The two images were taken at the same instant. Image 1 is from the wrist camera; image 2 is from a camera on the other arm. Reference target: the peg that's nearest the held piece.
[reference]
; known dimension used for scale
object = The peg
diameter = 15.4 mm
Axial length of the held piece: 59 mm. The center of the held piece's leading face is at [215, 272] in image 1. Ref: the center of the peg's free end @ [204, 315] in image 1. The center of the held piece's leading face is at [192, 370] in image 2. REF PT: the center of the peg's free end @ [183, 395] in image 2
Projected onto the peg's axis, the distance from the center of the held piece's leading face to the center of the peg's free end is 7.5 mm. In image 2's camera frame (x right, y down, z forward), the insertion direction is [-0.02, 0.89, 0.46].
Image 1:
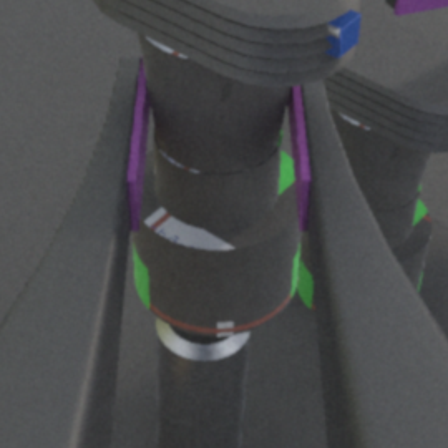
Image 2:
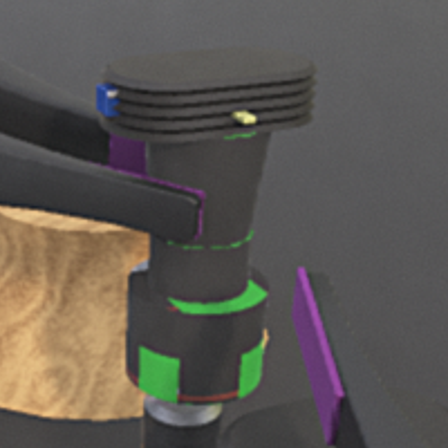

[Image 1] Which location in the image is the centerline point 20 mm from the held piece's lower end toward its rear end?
[217, 179]
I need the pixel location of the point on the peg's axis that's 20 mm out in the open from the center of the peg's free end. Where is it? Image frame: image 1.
[207, 224]
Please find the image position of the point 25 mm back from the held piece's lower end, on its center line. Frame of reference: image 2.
[199, 249]
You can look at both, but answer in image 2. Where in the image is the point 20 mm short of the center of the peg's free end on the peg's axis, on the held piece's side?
[189, 306]
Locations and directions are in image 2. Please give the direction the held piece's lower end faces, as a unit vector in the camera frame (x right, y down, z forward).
[-0.01, 0.90, 0.43]
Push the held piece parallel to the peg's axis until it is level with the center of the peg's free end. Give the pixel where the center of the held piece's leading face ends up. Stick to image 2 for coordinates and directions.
[190, 403]
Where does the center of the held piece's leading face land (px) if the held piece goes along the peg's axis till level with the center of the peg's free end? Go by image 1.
[214, 304]
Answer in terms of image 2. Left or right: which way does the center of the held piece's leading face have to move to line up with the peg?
left
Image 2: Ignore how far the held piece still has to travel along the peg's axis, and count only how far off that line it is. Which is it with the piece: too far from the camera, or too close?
Too close to the camera, 2 mm.
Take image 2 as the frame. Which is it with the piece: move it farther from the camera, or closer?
Move it farther from the camera, 2 mm.
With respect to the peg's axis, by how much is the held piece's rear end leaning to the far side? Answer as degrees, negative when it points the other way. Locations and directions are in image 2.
+2
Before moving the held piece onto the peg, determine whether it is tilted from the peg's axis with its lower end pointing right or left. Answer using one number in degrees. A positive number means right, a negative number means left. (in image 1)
+1
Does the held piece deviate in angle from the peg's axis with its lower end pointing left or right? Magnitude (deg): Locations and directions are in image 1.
1° right
